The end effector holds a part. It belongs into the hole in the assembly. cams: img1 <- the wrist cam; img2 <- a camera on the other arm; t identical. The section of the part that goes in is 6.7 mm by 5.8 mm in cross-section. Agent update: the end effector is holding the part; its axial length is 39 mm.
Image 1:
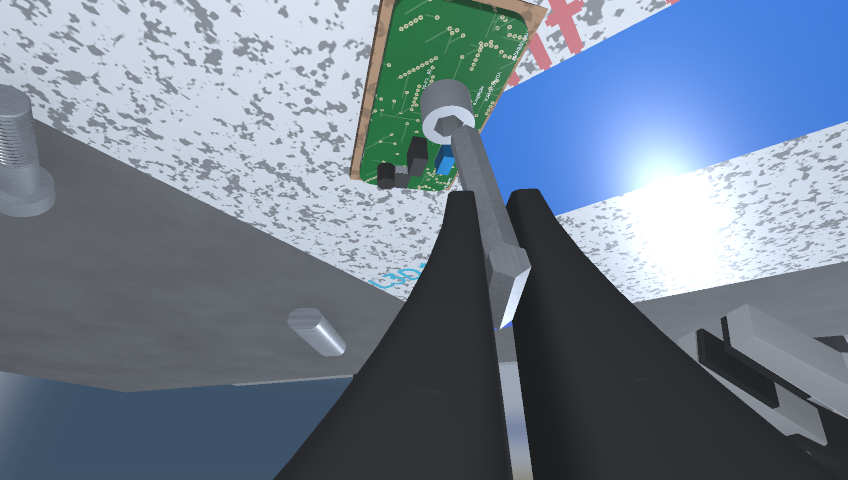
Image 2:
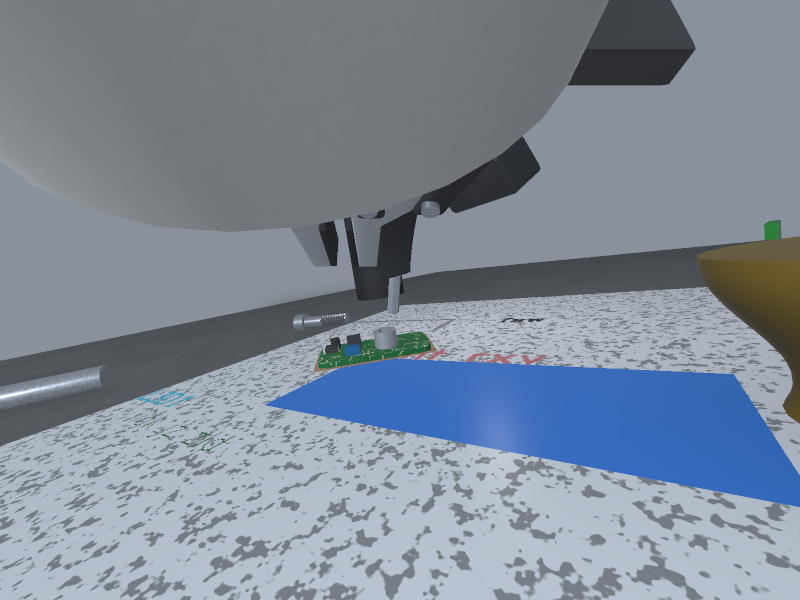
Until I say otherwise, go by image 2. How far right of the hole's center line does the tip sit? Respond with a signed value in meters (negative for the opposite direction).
0.0062
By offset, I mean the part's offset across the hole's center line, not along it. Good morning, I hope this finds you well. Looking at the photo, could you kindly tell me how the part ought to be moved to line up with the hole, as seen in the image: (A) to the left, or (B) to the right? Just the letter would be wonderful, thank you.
A
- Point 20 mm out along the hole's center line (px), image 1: (457, 194)
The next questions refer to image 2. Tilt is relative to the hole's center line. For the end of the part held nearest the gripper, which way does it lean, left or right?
right
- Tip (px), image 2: (393, 312)
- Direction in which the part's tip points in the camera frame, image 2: [-0.05, 0.98, 0.17]
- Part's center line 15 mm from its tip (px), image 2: (394, 285)
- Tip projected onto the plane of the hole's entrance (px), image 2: (395, 328)
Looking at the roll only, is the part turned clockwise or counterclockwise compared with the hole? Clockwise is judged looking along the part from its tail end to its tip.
Counterclockwise
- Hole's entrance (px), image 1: (448, 126)
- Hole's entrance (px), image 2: (384, 330)
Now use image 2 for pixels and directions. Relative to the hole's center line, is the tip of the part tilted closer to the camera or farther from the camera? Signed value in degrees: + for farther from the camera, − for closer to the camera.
-1
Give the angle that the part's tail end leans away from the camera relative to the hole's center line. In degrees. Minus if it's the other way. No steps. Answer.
1
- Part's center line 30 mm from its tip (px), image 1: (496, 243)
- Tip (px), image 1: (464, 136)
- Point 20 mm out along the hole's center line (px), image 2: (378, 294)
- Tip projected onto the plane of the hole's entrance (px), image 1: (459, 106)
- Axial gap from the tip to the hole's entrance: 0.0091 m
